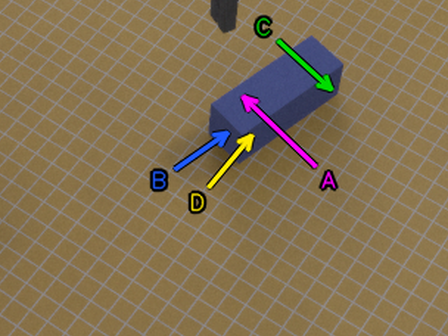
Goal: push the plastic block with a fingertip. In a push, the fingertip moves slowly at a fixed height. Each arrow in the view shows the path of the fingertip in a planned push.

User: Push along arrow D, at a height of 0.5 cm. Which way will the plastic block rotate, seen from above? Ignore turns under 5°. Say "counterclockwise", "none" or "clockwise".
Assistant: none
